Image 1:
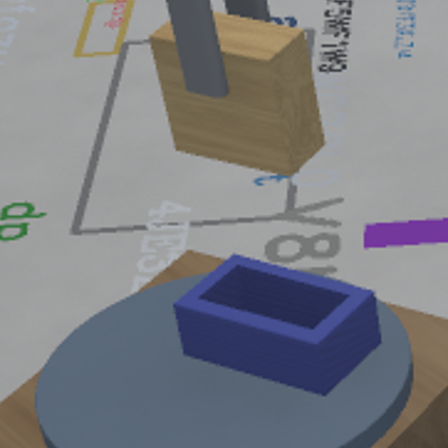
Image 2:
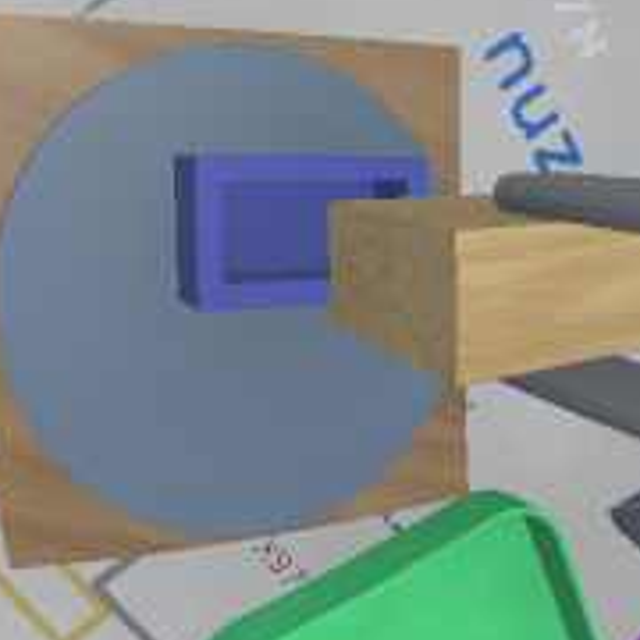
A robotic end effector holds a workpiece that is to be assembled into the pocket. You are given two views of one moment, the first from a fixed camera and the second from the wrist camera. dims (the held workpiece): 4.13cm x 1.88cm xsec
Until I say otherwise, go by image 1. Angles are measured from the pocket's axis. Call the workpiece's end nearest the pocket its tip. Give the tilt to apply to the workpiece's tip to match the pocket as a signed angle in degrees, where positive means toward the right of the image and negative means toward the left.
-1.8°
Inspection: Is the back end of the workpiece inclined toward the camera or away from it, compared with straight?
The back end is inclined 2.1° toward the camera.
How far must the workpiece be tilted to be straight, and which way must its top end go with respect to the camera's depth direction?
2.1 degrees, top end away from the camera
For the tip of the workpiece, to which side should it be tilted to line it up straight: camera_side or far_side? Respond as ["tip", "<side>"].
["tip", "camera_side"]
